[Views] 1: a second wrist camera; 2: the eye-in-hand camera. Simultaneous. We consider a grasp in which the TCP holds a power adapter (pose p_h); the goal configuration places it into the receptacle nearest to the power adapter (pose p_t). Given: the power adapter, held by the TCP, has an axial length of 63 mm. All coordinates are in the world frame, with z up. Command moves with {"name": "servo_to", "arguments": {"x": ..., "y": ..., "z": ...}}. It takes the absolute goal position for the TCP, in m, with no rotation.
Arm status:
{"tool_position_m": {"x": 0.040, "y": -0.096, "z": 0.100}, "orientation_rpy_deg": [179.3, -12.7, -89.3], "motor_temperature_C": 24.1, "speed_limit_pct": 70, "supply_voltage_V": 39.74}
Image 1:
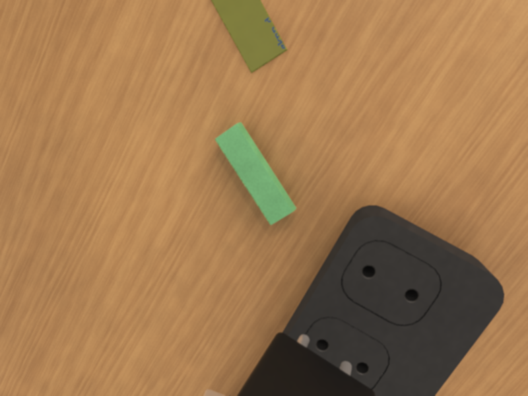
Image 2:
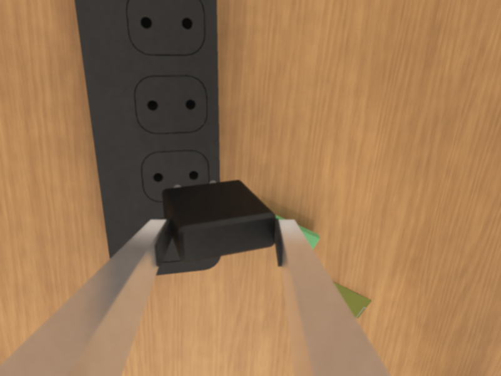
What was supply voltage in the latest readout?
39.74 V
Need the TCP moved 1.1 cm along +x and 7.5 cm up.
{"name": "servo_to", "arguments": {"x": 0.051, "y": -0.096, "z": 0.175}}
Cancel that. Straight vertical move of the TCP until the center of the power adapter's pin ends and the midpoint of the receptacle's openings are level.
{"name": "servo_to", "arguments": {"x": 0.040, "y": -0.096, "z": 0.091}}
